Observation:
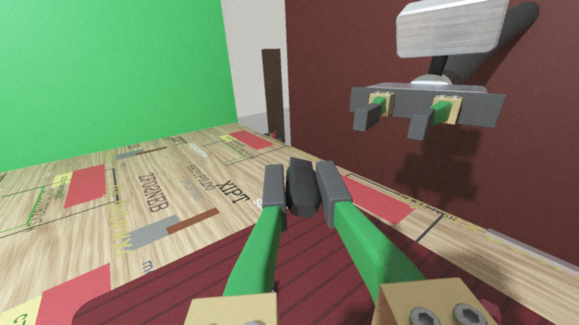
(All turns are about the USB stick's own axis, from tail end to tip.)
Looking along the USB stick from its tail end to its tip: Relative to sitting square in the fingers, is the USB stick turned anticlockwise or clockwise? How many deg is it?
Clockwise, 16°
